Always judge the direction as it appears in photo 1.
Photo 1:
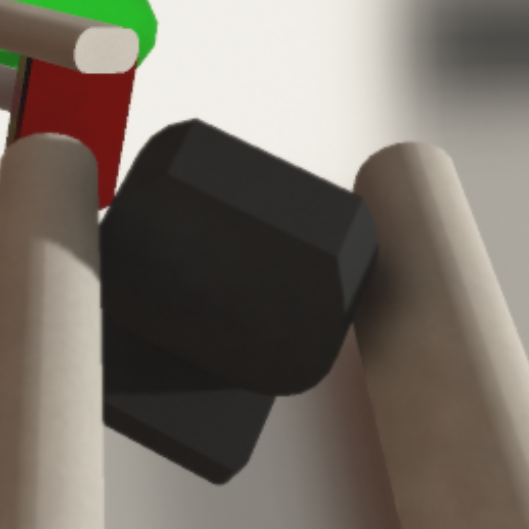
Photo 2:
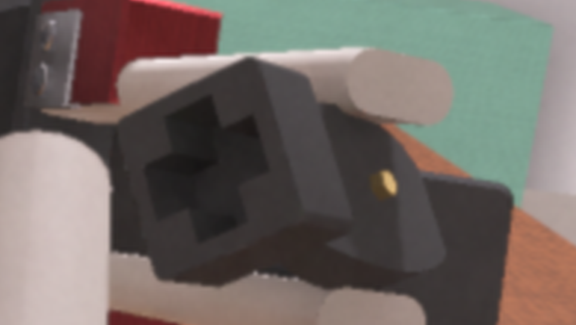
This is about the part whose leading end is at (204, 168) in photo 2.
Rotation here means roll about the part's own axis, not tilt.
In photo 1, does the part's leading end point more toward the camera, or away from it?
away
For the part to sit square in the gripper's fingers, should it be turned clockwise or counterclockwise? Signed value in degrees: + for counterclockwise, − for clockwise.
27
